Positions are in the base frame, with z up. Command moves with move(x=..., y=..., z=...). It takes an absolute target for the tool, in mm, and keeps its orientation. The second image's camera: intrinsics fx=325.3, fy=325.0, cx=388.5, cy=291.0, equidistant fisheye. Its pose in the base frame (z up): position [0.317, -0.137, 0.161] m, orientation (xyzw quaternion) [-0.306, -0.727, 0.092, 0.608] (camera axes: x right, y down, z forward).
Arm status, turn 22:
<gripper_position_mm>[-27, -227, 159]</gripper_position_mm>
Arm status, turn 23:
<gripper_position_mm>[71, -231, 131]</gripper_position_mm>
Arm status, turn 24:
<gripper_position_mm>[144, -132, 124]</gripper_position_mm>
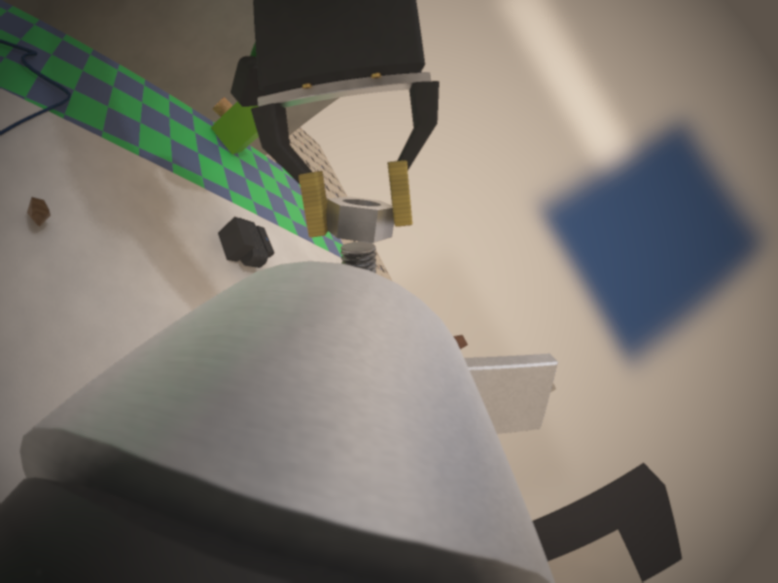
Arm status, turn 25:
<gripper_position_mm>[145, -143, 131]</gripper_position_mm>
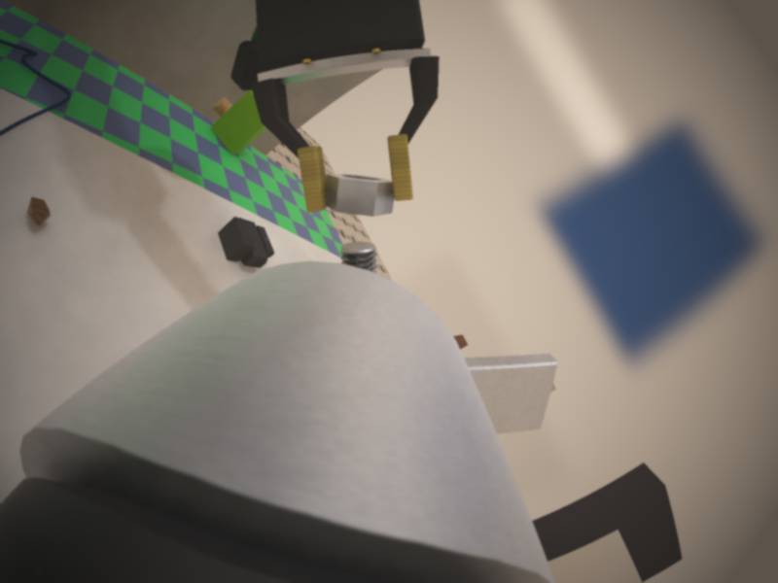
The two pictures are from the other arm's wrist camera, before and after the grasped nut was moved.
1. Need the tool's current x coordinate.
145
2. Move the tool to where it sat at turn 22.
move(x=-27, y=-227, z=159)
